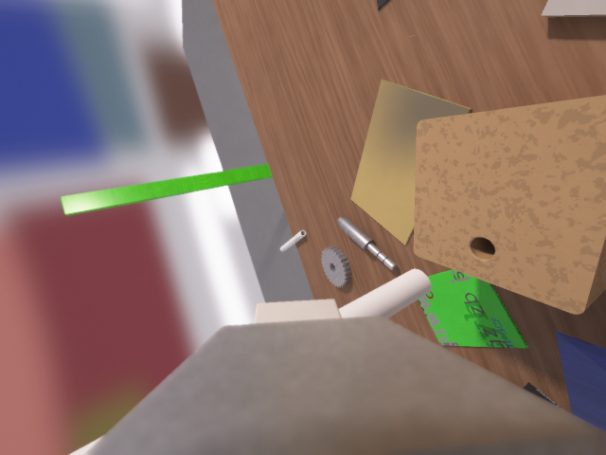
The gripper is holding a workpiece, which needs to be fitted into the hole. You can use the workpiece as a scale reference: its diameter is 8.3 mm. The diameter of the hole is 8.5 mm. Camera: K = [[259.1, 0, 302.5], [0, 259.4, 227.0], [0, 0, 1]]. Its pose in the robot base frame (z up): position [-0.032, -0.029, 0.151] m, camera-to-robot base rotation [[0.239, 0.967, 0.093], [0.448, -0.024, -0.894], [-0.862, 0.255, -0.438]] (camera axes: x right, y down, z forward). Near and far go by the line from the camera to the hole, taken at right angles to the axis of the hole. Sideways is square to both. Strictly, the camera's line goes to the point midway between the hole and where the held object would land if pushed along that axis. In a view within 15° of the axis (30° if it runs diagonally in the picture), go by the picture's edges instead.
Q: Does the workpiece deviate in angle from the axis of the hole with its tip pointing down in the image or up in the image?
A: up

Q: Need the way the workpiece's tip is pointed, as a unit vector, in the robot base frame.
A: [-0.05, 0.02, -1.00]

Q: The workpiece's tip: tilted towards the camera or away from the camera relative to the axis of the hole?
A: towards

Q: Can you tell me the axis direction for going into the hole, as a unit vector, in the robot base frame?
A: [0.00, 0.00, -1.00]

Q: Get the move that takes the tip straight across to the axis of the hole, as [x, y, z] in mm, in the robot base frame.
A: [0.0, -0.1, 0.0]
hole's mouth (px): (481, 248)
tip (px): (419, 281)
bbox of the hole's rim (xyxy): [469, 237, 494, 259]
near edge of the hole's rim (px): (491, 243)
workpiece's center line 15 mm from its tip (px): (384, 301)
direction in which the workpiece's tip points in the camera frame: [0.86, -0.30, 0.42]
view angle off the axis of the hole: 34°
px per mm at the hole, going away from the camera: 2.5

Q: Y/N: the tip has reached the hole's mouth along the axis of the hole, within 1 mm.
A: no
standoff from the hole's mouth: 34.8 mm
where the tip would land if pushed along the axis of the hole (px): (481, 248)
